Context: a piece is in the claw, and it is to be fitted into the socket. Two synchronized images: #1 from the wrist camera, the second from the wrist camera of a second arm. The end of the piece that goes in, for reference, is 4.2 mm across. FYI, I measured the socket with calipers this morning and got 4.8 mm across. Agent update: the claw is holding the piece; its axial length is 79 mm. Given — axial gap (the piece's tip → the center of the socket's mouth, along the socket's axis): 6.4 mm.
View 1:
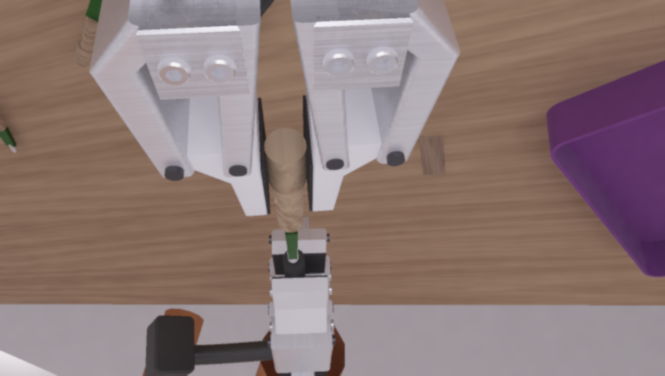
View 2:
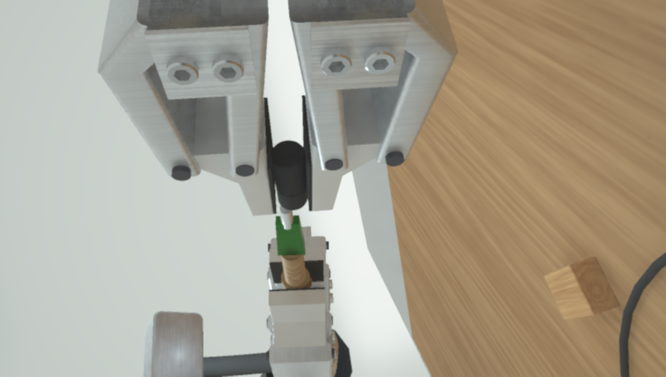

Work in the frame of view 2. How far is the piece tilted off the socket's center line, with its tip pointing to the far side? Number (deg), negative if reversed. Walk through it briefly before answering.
Tip at (285, 208)
50 mm back along its center line: (293, 266)
If it were straight, that would be at (293, 266)
The difference has a component of 0.0 px to the far side
At about 2.27 px/mm, that's 0.0 / 2.27 = 0.0 mm
Its back end leans asin(0.0 / 50) = 0° that way
So: 0
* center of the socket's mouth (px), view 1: (293, 258)
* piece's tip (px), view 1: (293, 258)
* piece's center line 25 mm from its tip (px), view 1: (291, 231)
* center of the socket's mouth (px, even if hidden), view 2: (292, 197)
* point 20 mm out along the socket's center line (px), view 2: (296, 226)
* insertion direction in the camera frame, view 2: [0.00, -0.51, -0.86]
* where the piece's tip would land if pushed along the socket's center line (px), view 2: (284, 198)
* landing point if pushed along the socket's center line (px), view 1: (293, 264)
